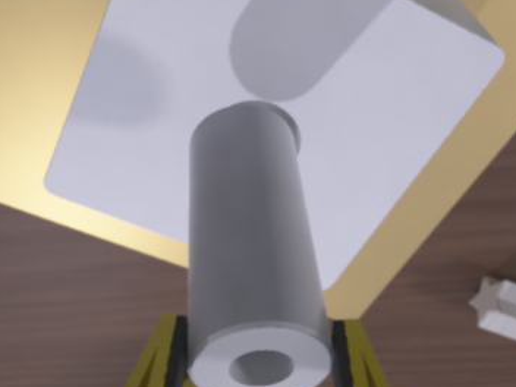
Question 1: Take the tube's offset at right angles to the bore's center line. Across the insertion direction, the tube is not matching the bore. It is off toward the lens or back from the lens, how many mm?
Toward the lens, 12 mm.
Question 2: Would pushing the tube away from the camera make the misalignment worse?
No
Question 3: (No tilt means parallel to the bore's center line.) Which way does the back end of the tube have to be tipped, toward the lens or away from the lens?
Toward the lens
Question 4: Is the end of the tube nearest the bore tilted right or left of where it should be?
left
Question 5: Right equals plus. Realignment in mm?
4 mm
